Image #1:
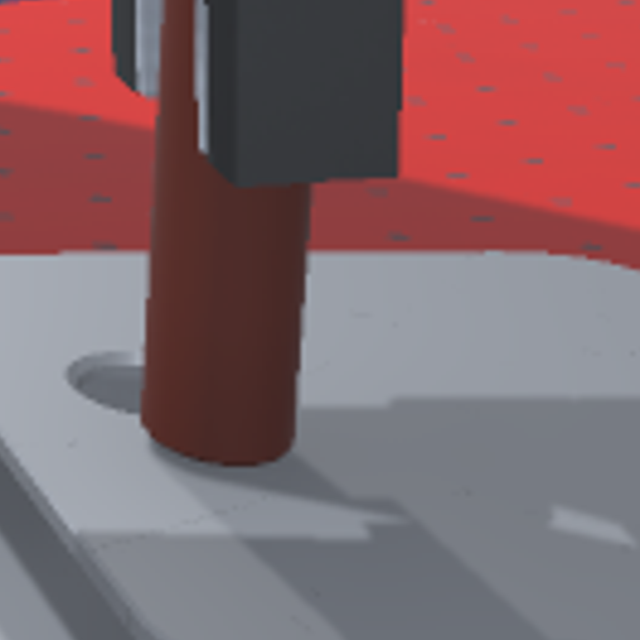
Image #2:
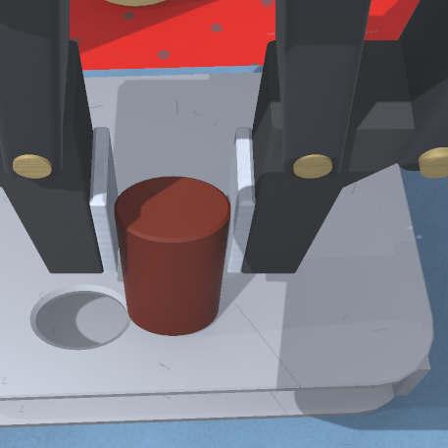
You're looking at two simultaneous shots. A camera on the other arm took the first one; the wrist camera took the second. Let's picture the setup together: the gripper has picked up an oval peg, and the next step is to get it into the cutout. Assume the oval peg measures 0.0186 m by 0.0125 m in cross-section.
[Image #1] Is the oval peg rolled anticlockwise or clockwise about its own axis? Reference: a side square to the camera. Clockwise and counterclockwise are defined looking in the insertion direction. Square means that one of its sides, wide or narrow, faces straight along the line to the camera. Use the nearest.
Anticlockwise
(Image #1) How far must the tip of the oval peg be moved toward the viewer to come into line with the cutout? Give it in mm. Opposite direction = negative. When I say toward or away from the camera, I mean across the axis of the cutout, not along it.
-17.9
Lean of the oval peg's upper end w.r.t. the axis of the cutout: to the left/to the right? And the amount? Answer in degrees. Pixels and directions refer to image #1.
0°
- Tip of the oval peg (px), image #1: [216, 434]
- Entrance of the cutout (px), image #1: [150, 384]
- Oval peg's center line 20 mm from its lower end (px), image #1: [231, 200]
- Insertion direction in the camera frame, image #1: [-0.08, 0.92, 0.40]
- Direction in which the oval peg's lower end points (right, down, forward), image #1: [-0.08, 0.92, 0.40]
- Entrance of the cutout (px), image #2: [81, 316]
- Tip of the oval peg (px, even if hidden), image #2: [172, 308]
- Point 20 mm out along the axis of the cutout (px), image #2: [68, 271]
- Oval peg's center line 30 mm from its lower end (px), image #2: [172, 233]
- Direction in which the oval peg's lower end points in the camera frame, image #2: [0.00, 0.47, 0.88]
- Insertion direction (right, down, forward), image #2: [0.00, 0.47, 0.88]
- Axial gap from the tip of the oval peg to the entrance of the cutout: 1.2 mm
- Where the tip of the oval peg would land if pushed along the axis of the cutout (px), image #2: [172, 311]
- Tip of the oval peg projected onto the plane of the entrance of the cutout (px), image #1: [215, 448]
